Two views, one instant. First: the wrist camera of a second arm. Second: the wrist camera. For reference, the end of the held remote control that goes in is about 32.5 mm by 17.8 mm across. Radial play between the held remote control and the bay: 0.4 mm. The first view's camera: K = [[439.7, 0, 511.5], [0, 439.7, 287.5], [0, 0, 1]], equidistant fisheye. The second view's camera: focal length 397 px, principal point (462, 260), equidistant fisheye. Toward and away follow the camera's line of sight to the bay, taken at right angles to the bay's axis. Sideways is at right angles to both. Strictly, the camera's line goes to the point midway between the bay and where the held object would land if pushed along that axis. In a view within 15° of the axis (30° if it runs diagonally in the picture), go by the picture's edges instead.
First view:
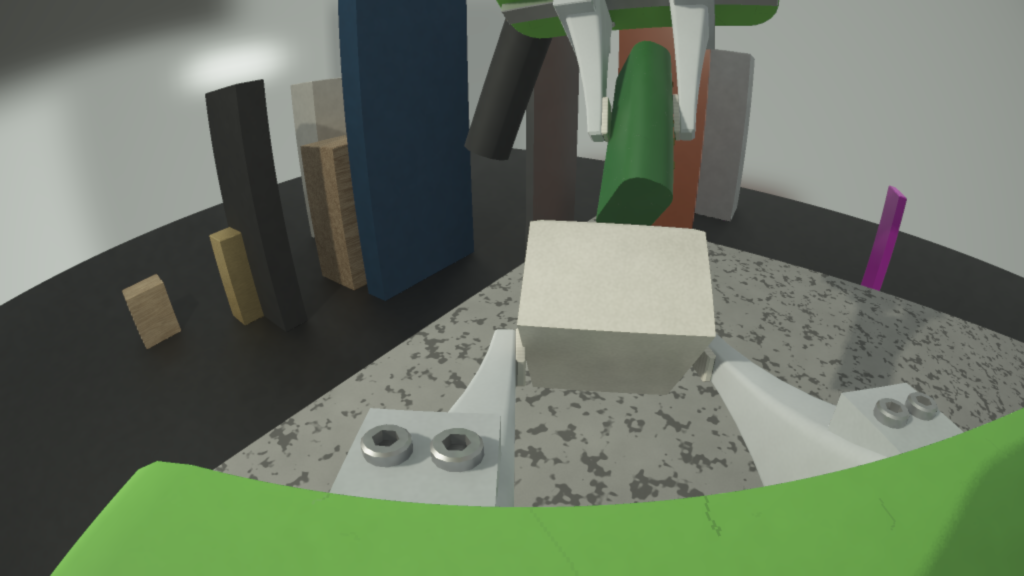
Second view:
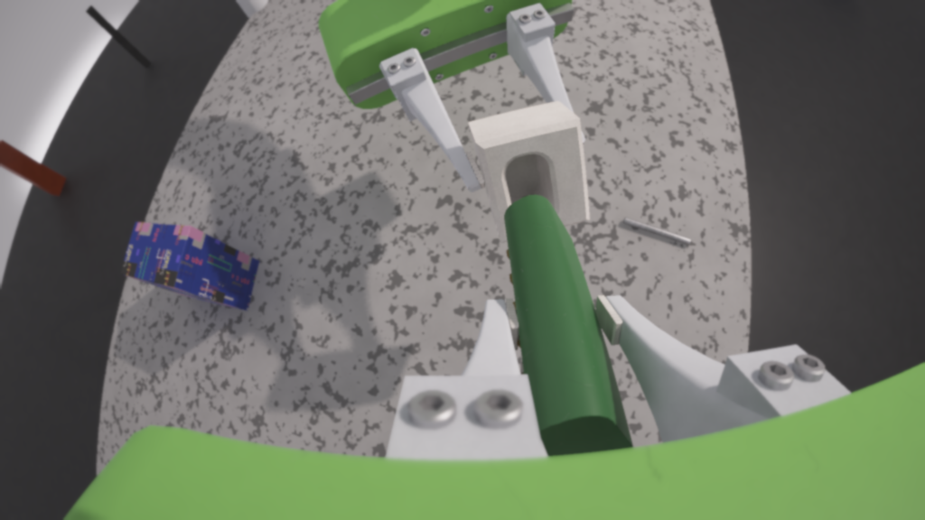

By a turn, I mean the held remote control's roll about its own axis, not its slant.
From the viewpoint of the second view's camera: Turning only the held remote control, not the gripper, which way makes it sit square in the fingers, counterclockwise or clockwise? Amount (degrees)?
clockwise, 32 deg
